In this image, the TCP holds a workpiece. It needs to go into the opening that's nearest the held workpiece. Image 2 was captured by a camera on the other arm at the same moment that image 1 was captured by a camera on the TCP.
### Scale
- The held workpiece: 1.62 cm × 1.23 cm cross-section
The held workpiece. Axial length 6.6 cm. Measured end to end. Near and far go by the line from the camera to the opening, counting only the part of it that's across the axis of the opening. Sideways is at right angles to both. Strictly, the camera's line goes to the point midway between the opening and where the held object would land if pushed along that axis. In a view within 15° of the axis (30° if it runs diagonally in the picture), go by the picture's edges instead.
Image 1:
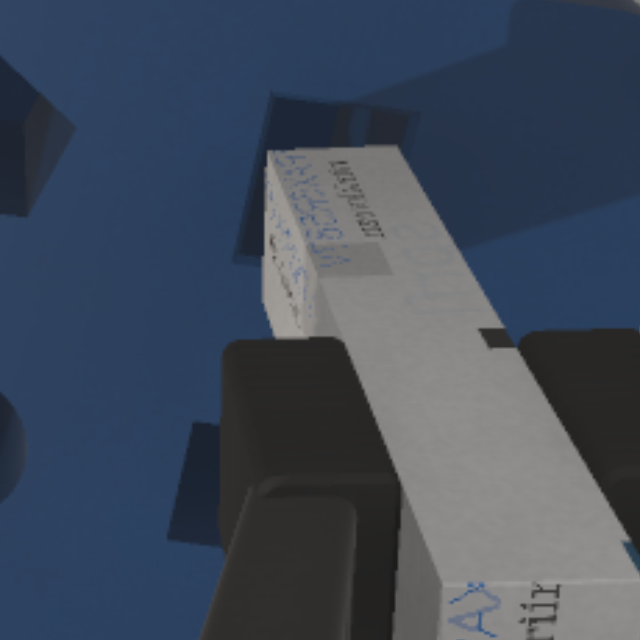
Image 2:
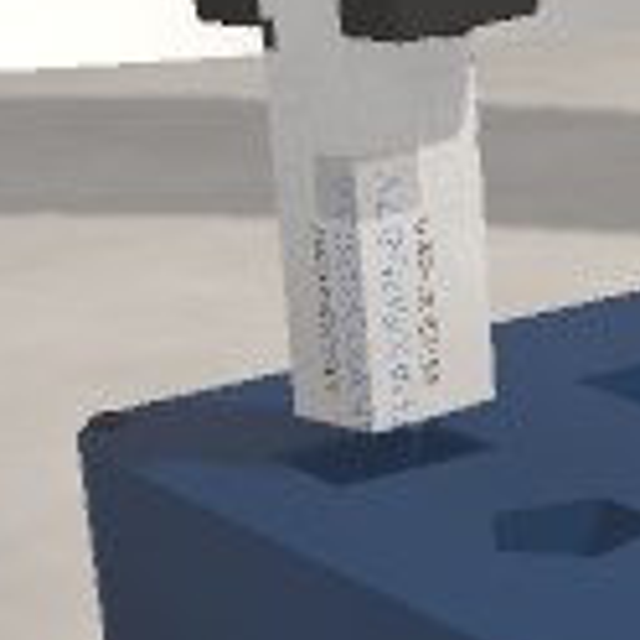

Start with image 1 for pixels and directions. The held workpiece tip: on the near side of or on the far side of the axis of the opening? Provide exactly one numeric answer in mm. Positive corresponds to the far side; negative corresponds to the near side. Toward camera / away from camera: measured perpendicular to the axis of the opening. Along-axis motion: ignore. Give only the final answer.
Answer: 1.6

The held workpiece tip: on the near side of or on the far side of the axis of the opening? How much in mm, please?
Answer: Far side, 1.6 mm

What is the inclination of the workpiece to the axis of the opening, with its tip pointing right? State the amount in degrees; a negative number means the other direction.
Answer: 0

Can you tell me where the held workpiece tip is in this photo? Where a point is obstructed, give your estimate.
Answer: (327, 223)

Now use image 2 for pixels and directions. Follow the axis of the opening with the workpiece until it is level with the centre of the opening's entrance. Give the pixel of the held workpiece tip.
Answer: (398, 447)

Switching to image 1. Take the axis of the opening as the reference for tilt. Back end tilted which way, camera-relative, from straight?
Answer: Away from the camera.

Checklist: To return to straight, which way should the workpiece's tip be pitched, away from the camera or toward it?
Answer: The tip should be pitched 2° away from the camera.

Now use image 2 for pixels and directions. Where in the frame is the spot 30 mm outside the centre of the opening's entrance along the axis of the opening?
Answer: (356, 151)

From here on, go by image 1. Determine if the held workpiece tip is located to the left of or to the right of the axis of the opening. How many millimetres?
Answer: Left, 1.1 mm

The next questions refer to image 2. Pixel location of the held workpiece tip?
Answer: (395, 407)

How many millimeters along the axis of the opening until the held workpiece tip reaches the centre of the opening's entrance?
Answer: 4.1 mm

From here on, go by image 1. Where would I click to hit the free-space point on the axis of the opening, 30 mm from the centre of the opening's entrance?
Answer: (389, 330)

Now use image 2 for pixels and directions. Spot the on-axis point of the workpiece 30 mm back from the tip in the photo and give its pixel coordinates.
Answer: (372, 103)

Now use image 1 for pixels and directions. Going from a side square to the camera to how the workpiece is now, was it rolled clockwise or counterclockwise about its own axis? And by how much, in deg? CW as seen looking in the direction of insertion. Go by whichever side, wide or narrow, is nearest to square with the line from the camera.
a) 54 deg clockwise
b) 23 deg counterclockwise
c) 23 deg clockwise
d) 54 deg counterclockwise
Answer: c

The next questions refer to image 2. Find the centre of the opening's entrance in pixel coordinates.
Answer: (382, 451)

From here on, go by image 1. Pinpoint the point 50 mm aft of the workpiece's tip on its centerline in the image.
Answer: (463, 529)

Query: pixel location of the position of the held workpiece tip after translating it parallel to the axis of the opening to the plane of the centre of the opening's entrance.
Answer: (320, 206)

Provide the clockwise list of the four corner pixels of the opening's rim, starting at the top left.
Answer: (276, 99), (412, 118), (370, 275), (239, 257)

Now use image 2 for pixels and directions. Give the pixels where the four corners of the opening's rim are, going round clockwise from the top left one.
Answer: (276, 455), (421, 420), (489, 446), (341, 484)

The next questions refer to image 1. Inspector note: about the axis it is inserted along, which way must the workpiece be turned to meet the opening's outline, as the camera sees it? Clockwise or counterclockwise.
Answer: clockwise

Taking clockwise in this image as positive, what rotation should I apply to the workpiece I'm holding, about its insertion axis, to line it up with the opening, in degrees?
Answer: +11°

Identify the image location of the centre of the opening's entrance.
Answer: (324, 189)

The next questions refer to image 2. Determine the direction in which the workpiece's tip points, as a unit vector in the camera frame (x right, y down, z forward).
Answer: [0.06, 0.91, 0.41]

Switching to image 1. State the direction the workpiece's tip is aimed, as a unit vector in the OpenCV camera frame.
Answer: [0.03, -0.41, 0.91]
